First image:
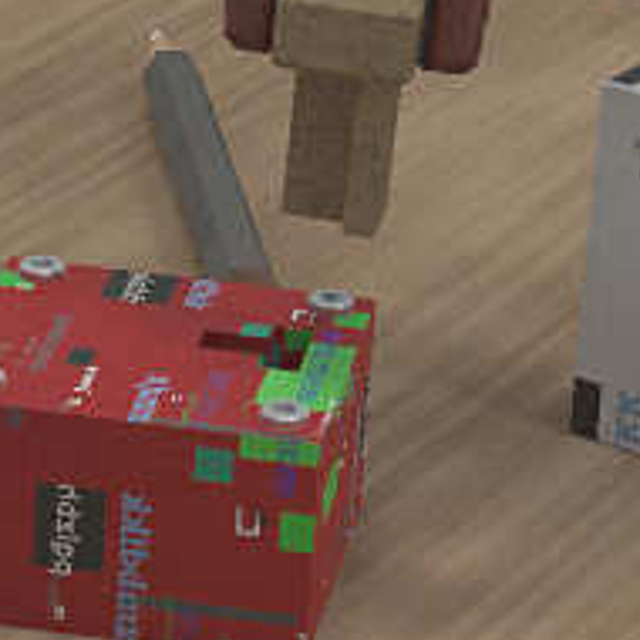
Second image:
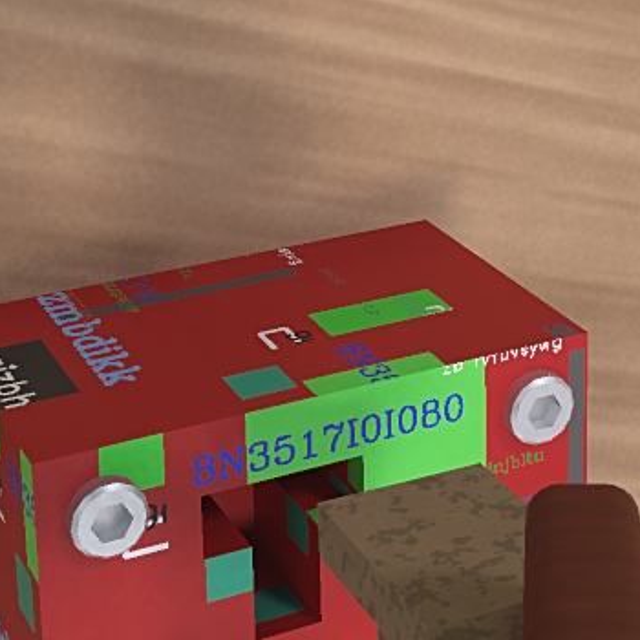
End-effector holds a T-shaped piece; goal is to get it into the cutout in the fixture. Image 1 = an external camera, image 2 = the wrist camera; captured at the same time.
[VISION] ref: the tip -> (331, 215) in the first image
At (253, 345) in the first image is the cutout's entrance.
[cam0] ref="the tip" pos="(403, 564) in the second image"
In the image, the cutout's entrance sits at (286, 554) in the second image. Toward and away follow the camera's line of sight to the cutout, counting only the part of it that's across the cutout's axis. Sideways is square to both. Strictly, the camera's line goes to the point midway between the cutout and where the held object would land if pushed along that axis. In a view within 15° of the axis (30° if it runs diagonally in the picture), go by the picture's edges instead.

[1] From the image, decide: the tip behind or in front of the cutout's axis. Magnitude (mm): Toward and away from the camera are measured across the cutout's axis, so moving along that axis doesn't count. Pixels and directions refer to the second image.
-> in front, 7.1 mm
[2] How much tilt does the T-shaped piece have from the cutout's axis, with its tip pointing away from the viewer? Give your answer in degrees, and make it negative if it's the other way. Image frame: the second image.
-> 3
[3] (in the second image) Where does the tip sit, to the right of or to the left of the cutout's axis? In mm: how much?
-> right, 6.1 mm
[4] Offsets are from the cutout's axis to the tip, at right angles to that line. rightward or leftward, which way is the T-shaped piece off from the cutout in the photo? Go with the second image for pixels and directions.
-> rightward
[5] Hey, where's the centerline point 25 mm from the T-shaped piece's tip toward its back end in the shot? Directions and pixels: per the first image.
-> (352, 32)
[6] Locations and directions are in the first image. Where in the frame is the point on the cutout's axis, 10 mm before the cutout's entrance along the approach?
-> (258, 275)
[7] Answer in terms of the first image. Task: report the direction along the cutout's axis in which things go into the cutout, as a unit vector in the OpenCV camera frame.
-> [-0.06, 0.91, 0.41]
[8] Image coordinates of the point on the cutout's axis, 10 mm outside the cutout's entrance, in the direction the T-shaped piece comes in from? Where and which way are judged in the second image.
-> (336, 614)
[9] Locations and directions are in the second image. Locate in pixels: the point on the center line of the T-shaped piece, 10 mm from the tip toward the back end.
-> (464, 629)
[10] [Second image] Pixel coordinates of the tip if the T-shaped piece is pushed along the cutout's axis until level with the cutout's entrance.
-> (294, 448)
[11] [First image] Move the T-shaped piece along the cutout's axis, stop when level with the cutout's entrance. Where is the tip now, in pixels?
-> (321, 356)
